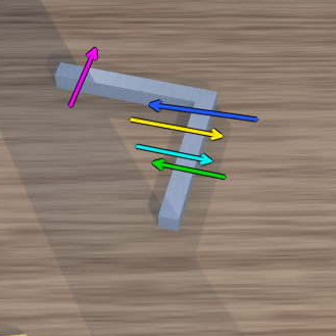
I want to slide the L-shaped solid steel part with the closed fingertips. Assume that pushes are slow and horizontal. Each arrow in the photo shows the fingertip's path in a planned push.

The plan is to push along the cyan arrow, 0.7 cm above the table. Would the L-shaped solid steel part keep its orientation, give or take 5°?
No

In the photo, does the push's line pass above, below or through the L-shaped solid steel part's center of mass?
Below it
